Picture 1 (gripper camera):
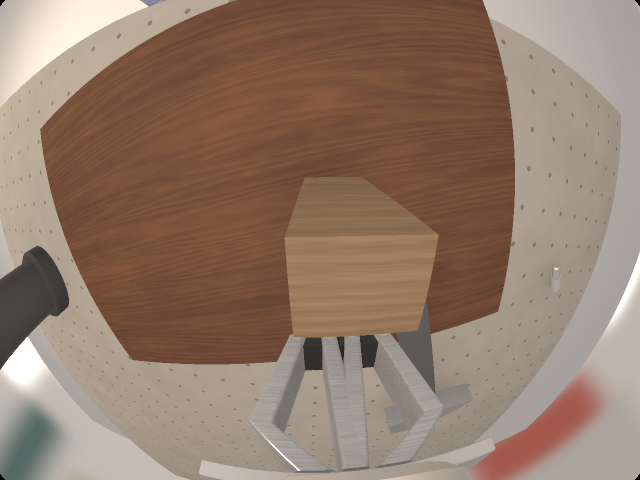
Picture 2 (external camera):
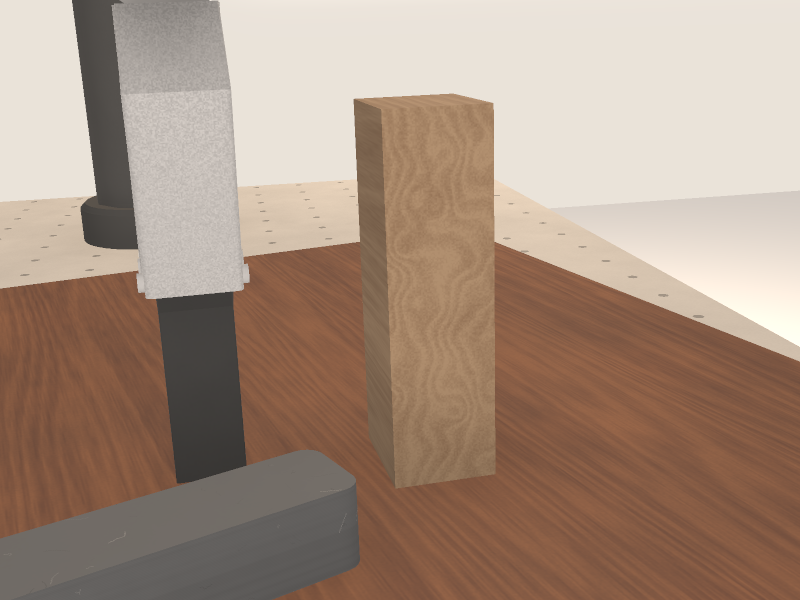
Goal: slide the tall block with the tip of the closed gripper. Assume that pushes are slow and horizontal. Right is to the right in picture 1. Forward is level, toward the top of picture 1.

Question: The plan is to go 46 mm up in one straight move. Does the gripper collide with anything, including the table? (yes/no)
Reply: no
